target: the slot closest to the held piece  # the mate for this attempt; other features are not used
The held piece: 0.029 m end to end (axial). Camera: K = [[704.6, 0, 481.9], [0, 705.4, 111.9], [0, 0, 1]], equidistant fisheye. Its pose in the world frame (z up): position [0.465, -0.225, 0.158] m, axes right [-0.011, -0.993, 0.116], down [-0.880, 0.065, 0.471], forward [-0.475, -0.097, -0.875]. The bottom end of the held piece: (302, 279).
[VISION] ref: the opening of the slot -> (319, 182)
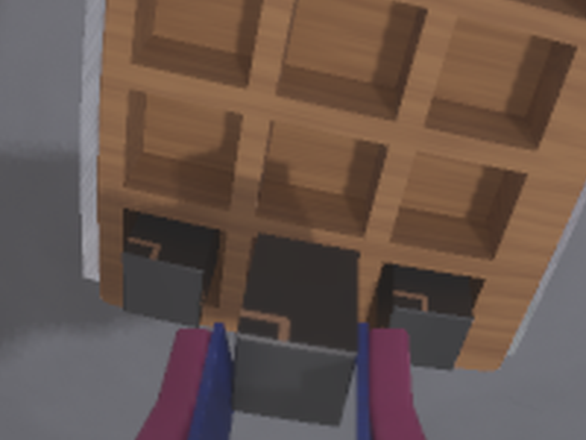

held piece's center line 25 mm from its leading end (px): (291, 370)
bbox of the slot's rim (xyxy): [254, 120, 389, 238]
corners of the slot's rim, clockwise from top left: (270, 120), (389, 145), (364, 238), (254, 216)
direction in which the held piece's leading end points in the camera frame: [-0.13, -0.44, 0.89]
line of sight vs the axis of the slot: 34.2 deg
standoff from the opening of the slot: 28 mm
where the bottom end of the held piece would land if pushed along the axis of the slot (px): (313, 199)
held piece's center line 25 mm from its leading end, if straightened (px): (290, 373)
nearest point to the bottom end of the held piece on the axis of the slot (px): (308, 261)

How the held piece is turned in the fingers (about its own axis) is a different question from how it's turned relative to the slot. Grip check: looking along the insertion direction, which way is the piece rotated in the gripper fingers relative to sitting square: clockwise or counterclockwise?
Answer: Clockwise

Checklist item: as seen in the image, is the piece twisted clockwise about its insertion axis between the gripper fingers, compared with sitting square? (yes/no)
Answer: Yes

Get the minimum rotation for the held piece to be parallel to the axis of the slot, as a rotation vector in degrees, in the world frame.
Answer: [-1, -2, 0]

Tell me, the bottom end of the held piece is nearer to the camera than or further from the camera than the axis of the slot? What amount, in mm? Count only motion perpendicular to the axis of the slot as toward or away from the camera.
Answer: further, 5 mm

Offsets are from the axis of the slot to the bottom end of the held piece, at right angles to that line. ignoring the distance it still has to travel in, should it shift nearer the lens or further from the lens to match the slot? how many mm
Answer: nearer the lens, 5 mm

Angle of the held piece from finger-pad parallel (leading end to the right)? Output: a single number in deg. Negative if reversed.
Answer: 0.0

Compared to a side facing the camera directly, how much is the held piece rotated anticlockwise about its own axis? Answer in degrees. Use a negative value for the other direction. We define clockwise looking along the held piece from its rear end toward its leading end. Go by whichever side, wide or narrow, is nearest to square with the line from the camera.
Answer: -2.4

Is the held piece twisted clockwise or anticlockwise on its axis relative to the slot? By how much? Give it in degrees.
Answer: anticlockwise, 0.9 deg

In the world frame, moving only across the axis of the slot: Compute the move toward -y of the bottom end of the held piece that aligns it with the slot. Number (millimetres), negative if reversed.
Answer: 2
